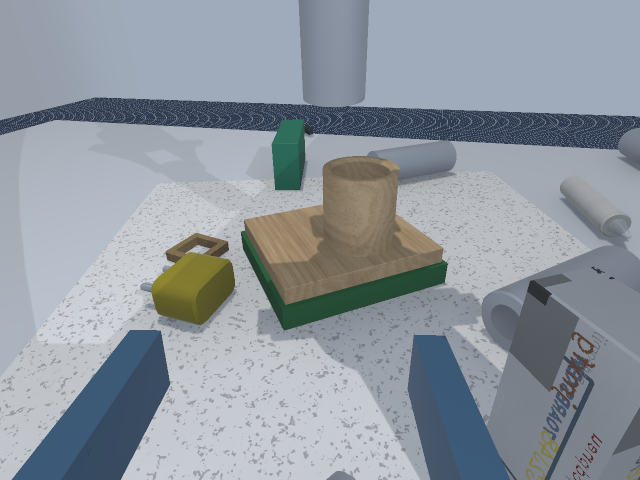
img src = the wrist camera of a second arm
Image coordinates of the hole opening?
(360, 167)
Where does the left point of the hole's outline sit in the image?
(330, 167)
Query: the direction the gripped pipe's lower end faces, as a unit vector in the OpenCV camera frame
[0.02, 0.81, 0.59]
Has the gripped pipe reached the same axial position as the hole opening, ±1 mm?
no
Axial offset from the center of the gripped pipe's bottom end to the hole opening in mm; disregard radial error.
38.2 mm
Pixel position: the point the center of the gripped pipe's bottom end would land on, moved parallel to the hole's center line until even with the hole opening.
(334, 168)
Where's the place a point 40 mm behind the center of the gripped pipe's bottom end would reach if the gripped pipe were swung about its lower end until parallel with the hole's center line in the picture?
(333, 7)
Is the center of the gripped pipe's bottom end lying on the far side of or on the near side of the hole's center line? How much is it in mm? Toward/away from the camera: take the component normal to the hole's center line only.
near side, 1.6 mm
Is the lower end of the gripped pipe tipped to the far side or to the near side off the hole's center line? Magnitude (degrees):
far side, 6°
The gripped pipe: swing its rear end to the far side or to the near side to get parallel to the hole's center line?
far side
